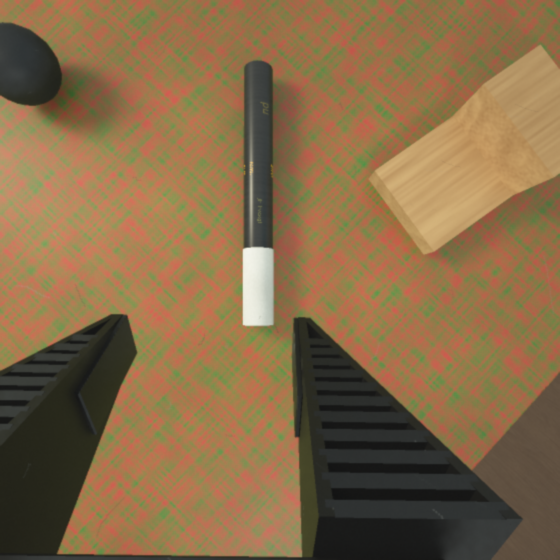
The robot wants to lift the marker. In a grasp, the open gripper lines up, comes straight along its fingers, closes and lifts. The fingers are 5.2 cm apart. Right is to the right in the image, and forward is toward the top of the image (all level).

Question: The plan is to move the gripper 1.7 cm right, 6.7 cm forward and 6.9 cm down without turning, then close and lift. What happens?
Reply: It's held firmly, and lifts cleanly.

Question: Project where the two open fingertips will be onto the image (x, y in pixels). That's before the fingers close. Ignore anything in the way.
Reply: [220, 193] and [317, 195]

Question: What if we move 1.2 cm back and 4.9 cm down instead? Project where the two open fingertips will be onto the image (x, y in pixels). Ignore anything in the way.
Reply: [176, 350] and [288, 352]

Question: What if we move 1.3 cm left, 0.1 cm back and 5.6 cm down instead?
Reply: [153, 324] and [260, 326]

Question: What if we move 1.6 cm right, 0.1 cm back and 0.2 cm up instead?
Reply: [179, 337] and [341, 340]

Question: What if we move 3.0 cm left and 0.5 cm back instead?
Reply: [41, 349] and [201, 352]

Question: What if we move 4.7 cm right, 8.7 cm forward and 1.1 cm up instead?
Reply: [276, 56] and [443, 59]

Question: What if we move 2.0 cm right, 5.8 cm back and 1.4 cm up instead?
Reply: [179, 550] and [366, 553]

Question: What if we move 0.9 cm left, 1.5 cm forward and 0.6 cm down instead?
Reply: [114, 288] and [264, 291]

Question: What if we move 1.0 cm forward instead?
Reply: [133, 304] and [292, 307]
